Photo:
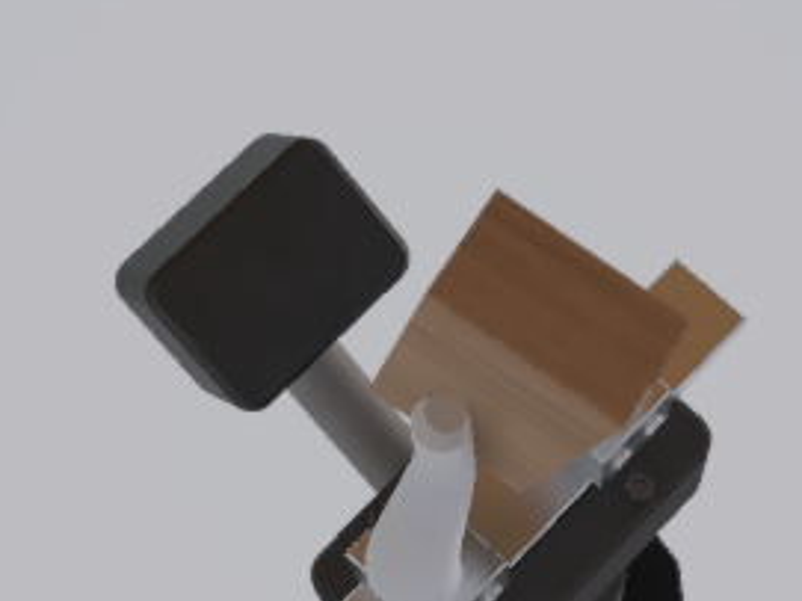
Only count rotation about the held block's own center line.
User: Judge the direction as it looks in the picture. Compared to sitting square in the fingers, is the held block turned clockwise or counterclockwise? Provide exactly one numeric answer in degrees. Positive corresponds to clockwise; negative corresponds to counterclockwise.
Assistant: -10

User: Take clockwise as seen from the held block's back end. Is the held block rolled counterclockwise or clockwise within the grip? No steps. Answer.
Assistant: Clockwise

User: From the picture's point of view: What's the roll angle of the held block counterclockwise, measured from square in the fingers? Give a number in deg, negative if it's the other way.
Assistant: 10

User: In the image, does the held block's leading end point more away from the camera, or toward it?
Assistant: Toward
